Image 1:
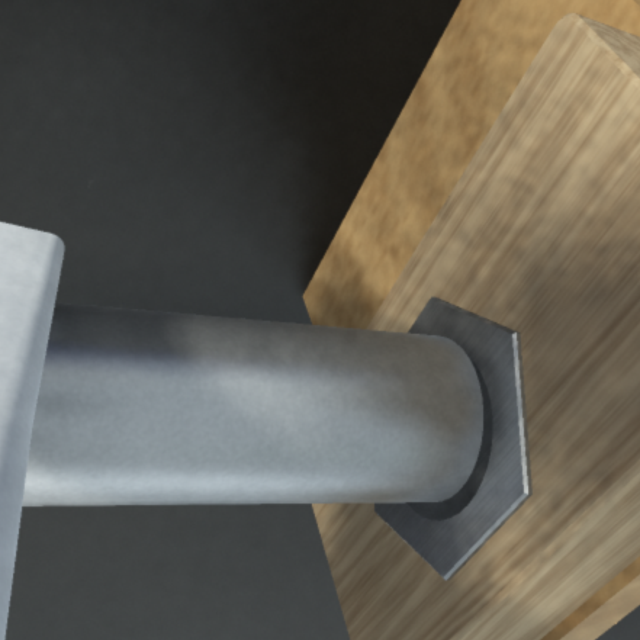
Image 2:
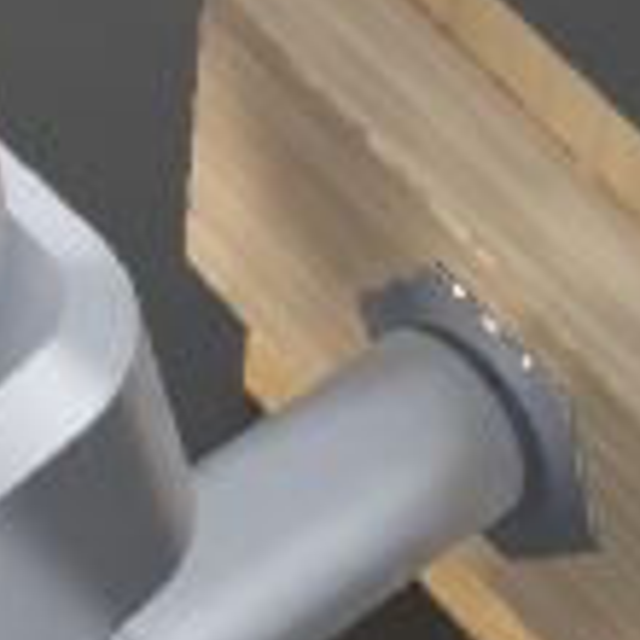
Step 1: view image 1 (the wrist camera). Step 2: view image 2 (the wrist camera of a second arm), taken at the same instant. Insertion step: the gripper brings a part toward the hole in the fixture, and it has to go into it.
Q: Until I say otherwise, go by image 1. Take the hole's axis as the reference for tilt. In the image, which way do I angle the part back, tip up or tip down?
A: Tip down

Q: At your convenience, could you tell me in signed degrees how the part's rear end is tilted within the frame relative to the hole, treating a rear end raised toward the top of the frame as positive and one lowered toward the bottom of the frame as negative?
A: -3°

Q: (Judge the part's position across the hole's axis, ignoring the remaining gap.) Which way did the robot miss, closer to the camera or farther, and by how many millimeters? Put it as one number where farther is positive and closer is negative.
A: -1.1 mm

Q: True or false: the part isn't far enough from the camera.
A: True

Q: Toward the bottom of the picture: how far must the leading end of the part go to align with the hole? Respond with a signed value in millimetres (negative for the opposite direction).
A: +2.1

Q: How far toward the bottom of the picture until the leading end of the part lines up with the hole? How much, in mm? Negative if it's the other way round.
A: +2.1
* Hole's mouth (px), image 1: x=436, y=432
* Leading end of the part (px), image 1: x=431, y=418
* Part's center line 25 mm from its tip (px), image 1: x=287, y=412
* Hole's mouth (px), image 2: x=472, y=422
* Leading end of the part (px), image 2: x=448, y=421
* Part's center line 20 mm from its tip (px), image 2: x=325, y=507
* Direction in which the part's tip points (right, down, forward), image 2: [0.79, -0.54, 0.31]
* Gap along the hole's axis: 1.8 mm
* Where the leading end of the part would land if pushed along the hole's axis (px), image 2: x=459, y=413
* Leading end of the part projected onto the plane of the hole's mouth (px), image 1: x=441, y=419

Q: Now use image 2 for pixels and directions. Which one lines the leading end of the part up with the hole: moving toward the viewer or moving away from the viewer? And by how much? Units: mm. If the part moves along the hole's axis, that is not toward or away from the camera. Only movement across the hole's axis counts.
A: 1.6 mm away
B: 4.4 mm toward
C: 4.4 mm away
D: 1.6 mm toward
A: D

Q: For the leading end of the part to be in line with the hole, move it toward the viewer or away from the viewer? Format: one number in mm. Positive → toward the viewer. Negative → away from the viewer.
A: +1.6
